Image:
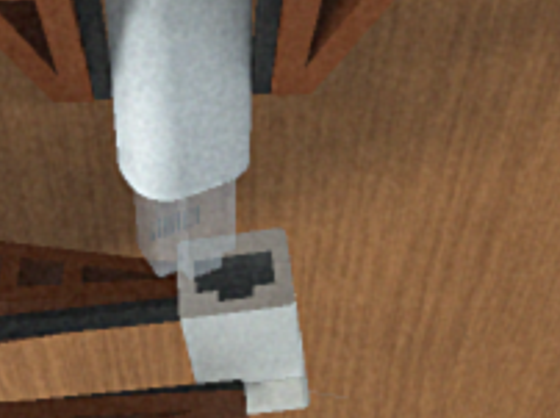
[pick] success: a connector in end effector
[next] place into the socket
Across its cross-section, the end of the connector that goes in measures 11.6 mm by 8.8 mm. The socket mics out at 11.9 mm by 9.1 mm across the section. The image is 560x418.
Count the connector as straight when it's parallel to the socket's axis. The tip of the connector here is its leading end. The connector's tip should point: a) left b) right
b
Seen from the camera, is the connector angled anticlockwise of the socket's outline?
Yes
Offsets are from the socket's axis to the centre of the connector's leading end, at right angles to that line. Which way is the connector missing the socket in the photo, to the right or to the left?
It's missing it to the left.
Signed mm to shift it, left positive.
-5.9 mm
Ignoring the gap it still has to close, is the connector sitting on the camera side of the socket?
Yes
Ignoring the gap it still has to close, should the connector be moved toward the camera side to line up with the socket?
No
